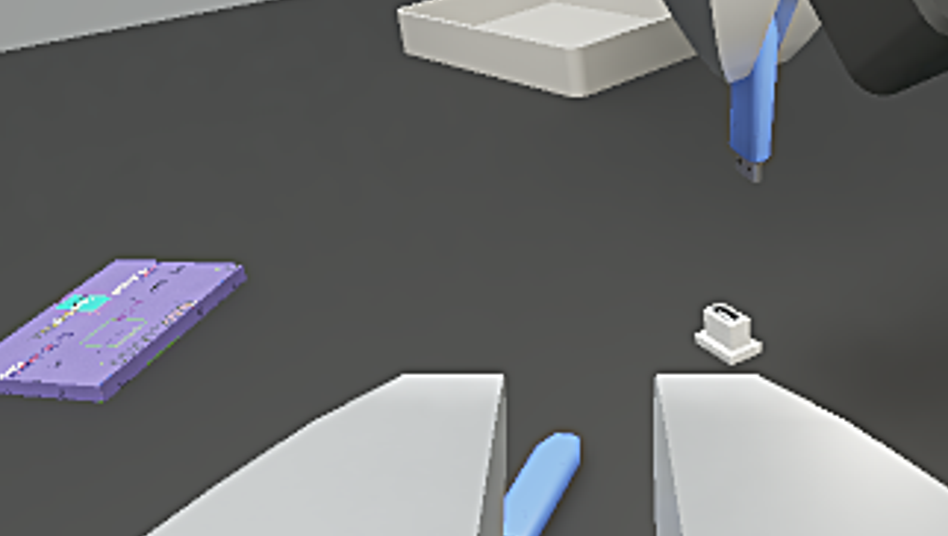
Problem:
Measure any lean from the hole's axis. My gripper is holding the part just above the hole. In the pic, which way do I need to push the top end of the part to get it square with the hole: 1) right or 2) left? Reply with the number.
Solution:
2
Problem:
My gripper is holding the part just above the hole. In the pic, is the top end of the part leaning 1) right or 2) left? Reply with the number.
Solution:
1
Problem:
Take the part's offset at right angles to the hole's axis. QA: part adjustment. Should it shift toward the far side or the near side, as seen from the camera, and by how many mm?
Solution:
Far side, 10 mm
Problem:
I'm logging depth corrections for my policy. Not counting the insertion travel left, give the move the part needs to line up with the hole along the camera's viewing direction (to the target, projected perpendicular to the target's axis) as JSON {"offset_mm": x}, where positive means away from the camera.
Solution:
{"offset_mm": 10}
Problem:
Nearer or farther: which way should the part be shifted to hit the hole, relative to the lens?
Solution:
Farther
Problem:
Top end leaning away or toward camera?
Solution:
toward
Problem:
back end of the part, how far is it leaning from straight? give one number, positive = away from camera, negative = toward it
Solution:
-14°
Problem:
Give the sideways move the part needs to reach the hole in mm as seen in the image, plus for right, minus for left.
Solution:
-8 mm
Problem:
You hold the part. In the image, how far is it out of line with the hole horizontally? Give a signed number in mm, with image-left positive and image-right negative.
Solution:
-8 mm
